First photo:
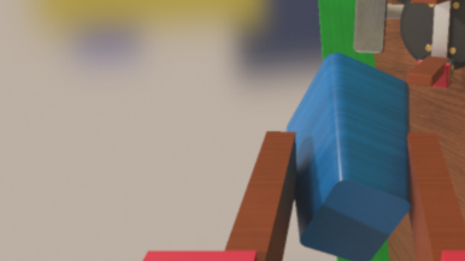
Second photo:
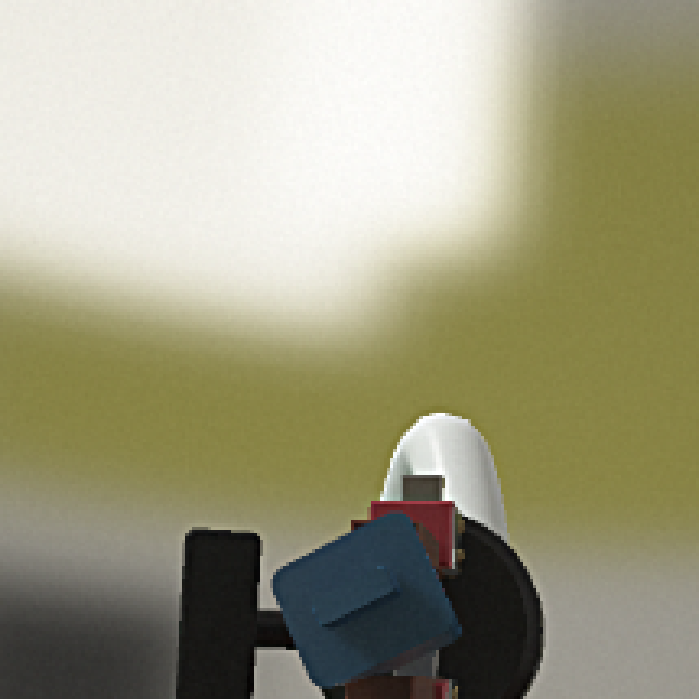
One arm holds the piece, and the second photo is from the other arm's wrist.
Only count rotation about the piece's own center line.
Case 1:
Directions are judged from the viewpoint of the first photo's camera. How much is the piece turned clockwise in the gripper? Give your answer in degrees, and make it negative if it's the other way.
27.1
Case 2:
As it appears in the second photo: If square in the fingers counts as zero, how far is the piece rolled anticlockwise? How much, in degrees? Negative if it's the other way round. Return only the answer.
27.1
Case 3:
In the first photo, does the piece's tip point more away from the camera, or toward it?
Away
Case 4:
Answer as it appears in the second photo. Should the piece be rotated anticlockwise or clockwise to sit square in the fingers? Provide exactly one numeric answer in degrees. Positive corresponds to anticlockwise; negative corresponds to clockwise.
-27.1
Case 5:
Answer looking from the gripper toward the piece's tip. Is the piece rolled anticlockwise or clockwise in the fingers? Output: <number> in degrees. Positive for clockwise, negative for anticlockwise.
27.1
